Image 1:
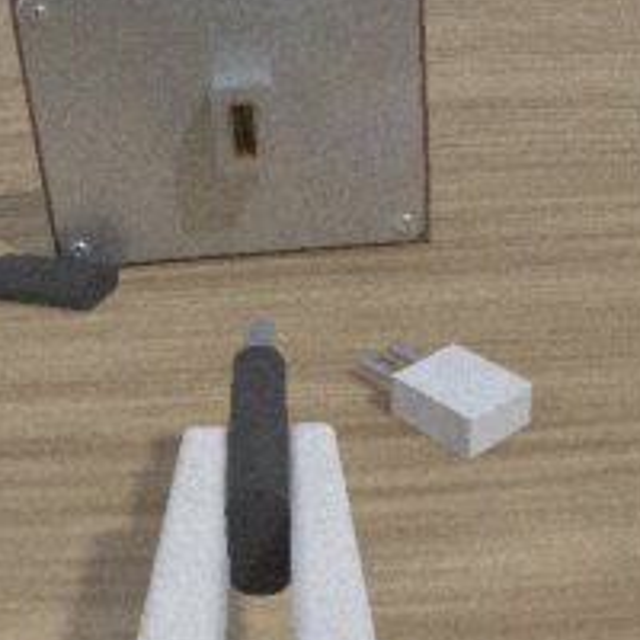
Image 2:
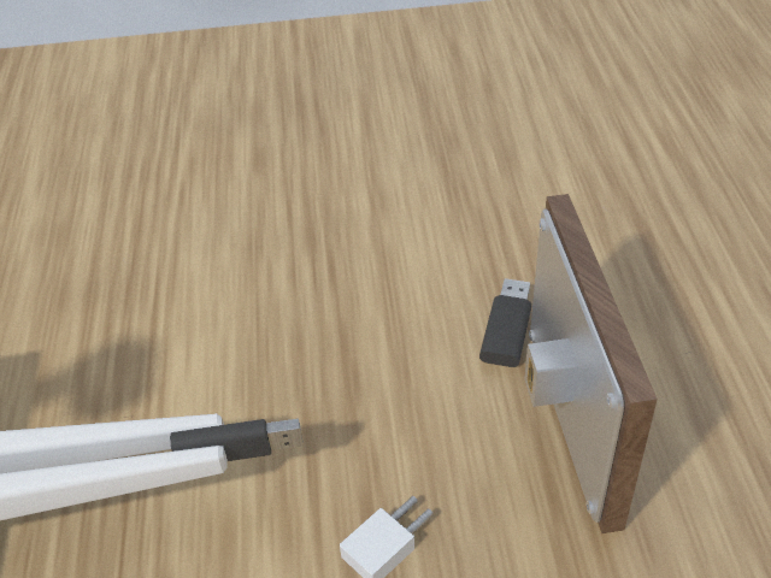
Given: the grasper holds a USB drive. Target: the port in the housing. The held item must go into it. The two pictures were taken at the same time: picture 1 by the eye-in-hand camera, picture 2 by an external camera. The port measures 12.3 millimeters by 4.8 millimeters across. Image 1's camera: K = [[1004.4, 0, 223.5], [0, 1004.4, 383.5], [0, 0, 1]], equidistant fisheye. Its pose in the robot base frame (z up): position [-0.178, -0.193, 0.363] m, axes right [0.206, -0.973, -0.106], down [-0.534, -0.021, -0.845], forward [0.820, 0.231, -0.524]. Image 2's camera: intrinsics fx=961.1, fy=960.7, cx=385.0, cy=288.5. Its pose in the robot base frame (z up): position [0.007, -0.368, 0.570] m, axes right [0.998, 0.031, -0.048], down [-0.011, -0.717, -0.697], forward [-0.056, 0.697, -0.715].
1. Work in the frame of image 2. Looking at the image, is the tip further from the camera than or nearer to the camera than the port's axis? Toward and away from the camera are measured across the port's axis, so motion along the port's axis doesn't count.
Further
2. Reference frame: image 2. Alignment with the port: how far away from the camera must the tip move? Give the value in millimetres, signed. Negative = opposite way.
-6
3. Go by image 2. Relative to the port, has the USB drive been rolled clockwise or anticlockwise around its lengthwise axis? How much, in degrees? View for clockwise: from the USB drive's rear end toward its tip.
3 degrees clockwise
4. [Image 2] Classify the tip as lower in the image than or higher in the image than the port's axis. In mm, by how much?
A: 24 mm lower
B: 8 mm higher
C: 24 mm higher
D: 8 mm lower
D
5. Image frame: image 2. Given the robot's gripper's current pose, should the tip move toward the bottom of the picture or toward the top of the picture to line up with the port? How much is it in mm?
8 mm up
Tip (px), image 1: [260, 352]
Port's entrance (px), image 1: [243, 130]
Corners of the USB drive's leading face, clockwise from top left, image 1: [244, 319], [273, 318], [275, 384], [248, 385]
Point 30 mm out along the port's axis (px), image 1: [241, 174]
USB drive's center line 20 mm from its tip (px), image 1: [260, 424]
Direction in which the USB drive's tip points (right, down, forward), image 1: [0.03, -0.53, 0.85]
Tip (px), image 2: [301, 432]
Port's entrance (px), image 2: [530, 375]
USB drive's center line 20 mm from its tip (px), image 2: [246, 440]
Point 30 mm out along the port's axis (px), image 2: [450, 387]
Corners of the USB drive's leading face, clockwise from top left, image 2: [298, 417], [302, 436], [303, 446], [299, 428]
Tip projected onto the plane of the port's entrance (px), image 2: [531, 398]
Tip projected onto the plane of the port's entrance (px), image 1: [261, 168]
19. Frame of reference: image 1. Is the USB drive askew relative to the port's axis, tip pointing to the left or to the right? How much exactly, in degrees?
0 degrees
